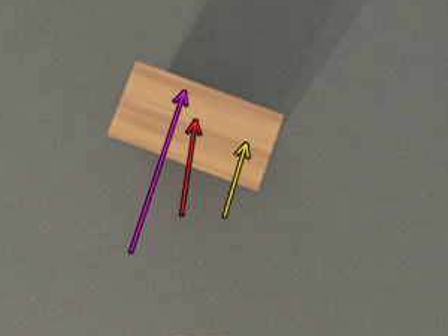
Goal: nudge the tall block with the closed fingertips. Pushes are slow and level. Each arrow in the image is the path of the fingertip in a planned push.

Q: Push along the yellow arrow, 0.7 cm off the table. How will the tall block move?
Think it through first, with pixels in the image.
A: The push goes from (224, 216) to (245, 143).
In the image, it goes mostly up.
The center of mass is at (198, 132). Projected to the push's height, it's at (199, 136).
The push's line passes right of the center of mass.
Pushing up, right of the center of mass, turns it counterclockwise.
Answer: It slides, and turns counterclockwise by about 20° (seen from above).
